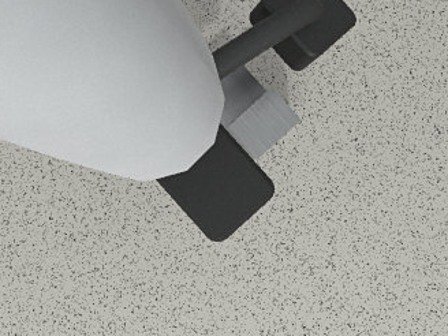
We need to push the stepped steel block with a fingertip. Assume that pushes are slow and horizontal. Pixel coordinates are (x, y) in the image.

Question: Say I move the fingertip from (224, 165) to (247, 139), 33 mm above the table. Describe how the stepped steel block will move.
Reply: It slides, and turns counterclockwise by about 5° (seen from above).
